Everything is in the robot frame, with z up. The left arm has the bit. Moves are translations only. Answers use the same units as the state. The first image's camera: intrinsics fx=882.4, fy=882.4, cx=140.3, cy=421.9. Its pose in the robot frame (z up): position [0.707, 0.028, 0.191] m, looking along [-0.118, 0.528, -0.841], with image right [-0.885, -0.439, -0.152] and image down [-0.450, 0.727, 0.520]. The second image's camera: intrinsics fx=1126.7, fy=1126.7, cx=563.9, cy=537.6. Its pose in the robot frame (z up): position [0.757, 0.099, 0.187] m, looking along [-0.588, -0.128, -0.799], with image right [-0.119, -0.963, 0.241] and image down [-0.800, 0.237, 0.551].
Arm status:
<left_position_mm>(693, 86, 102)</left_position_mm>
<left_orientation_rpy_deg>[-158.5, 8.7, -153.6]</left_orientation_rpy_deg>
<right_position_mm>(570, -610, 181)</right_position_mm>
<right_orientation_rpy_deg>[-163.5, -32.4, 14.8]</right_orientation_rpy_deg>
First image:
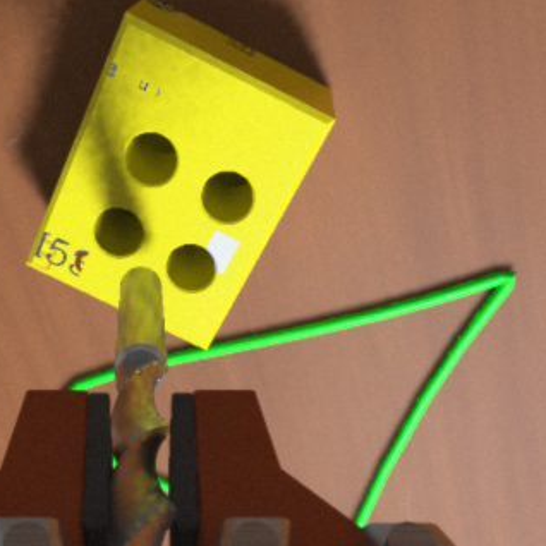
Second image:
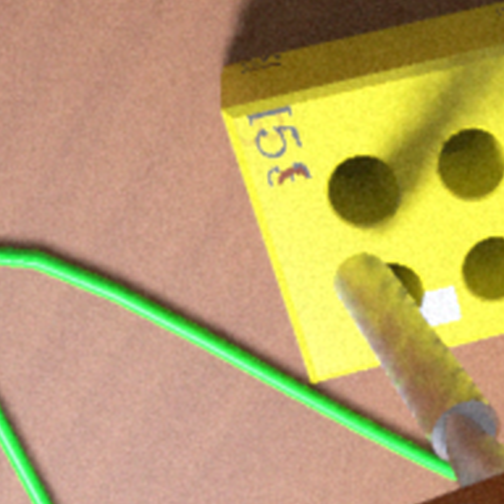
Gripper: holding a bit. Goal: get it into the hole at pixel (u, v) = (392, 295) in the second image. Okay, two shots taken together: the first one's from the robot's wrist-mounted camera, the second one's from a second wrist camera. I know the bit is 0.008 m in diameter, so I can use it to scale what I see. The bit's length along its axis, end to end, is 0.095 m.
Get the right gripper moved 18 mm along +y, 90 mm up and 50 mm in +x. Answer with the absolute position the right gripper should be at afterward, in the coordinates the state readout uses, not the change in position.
(620, -592, 271)

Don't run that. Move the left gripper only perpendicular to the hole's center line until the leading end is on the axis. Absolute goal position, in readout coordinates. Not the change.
(686, 82, 102)
